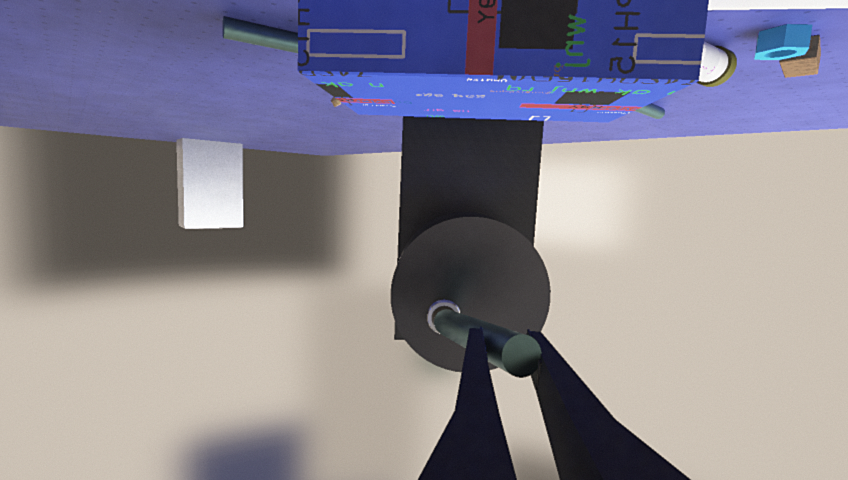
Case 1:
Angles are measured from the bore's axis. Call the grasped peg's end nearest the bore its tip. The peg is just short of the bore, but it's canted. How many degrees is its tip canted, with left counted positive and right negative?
+14°

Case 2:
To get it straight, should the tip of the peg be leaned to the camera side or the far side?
Lean it 10° to the camera side.

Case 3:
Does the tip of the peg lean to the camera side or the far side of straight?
It leans to the far side, by 10°.

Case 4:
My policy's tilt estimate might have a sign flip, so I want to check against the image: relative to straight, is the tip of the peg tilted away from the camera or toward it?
The tip is tilted away from the camera.

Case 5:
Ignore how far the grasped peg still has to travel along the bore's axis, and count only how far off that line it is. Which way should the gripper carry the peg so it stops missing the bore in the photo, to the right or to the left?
It should carry it to the left.
